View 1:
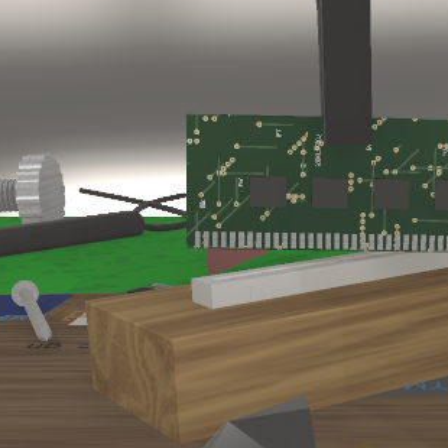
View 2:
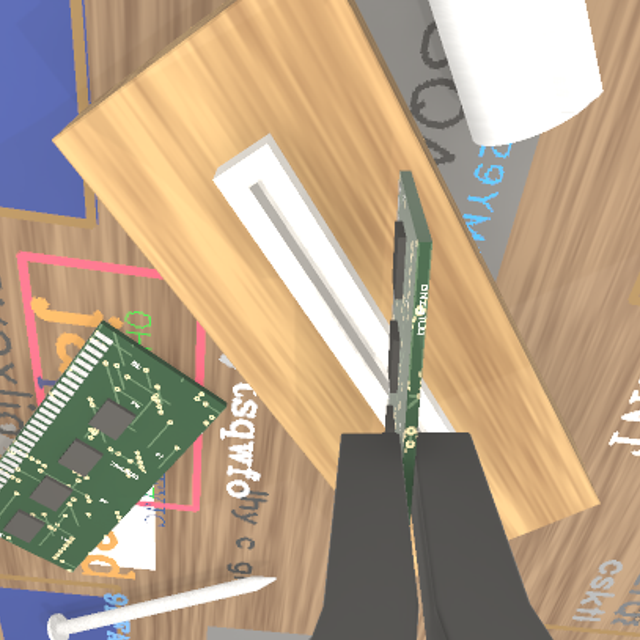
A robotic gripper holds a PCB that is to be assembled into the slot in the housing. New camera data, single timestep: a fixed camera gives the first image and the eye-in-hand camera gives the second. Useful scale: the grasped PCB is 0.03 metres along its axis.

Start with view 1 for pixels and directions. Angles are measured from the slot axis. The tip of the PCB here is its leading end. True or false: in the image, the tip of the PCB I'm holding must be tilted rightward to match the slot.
True
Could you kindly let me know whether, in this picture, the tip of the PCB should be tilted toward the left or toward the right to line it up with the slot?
The tip should be tilted toward the right.
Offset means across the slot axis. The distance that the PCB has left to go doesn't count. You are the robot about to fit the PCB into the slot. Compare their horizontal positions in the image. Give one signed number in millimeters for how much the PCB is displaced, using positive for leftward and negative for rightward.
+2 mm
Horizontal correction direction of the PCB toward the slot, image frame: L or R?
R
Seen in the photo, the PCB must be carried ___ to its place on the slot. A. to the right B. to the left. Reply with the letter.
A
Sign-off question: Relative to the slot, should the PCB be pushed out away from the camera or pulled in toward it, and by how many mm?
Out away from the camera, 3 mm
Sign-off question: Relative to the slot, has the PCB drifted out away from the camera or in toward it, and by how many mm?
In toward the camera, 3 mm
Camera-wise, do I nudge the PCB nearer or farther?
farther
